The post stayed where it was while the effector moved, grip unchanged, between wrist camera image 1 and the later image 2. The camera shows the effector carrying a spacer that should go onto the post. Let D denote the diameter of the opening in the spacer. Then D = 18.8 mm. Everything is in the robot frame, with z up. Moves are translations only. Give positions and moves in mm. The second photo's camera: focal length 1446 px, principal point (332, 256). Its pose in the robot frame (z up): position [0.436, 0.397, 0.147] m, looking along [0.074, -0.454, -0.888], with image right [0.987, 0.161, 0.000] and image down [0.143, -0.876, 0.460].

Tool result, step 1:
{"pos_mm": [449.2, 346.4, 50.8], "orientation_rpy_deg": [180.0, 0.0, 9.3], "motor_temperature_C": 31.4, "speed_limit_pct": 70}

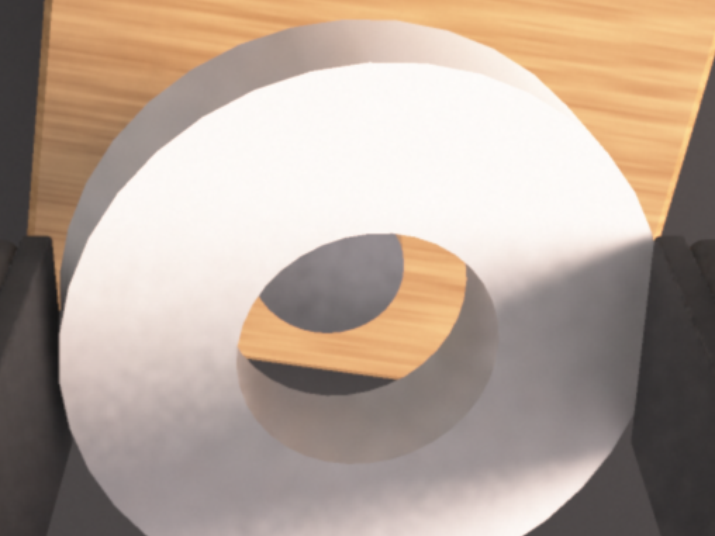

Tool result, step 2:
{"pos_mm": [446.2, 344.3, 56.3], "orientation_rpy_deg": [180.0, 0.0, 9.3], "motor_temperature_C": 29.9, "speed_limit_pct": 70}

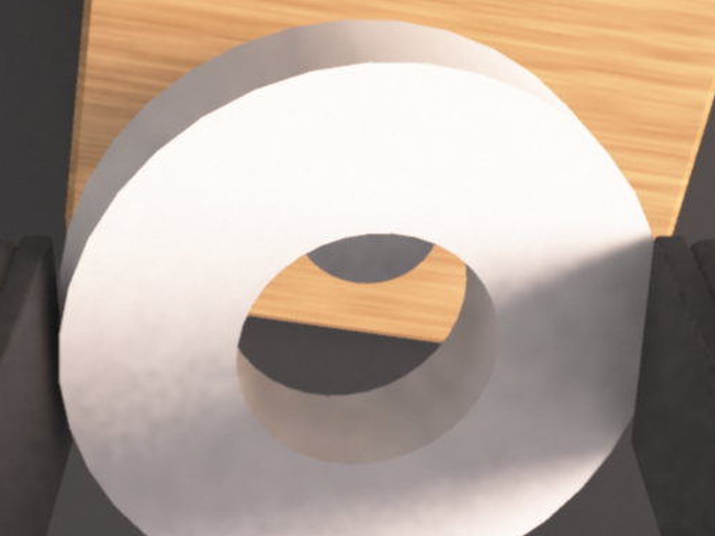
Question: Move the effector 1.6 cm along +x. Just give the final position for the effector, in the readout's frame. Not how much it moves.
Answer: [462.2, 344.3, 56.3]

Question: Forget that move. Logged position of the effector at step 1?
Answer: [449.2, 346.4, 50.8]

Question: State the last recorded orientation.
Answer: [180.0, 0.0, 9.3]
